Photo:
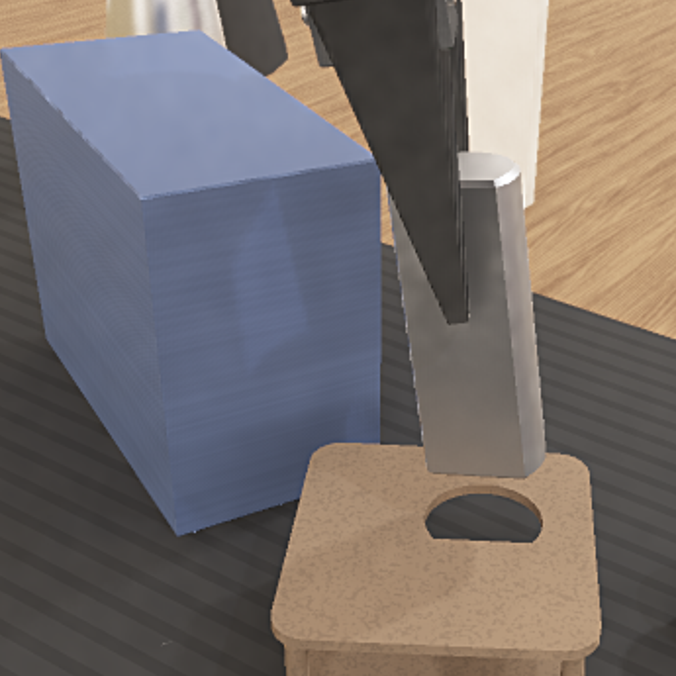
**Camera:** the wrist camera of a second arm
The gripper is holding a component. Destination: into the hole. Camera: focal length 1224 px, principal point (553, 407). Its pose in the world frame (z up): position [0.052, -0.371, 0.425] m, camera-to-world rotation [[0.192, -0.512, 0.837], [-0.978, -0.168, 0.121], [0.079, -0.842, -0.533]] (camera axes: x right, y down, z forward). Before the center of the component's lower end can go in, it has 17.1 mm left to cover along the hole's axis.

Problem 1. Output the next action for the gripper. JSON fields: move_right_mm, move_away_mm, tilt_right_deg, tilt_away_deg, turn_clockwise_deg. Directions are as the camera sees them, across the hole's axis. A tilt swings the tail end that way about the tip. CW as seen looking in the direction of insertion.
{"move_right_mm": 0.2, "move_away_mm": 0.0, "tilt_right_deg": 9, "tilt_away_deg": -5, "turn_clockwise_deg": -15}
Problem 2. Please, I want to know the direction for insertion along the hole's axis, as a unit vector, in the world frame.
[0.00, 0.00, -1.00]
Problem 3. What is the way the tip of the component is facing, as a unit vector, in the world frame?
[-0.05, -0.17, -0.98]
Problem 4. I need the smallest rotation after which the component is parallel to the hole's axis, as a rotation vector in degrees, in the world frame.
[10, -3, 0]
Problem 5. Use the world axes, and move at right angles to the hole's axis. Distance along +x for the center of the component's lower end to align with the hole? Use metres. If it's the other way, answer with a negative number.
0.000
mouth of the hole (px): (483, 519)
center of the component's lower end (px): (486, 461)
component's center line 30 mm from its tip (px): (473, 345)
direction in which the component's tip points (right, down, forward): [0.08, 0.88, 0.46]
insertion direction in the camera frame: [-0.08, 0.84, 0.53]
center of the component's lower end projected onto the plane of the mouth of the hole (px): (483, 519)
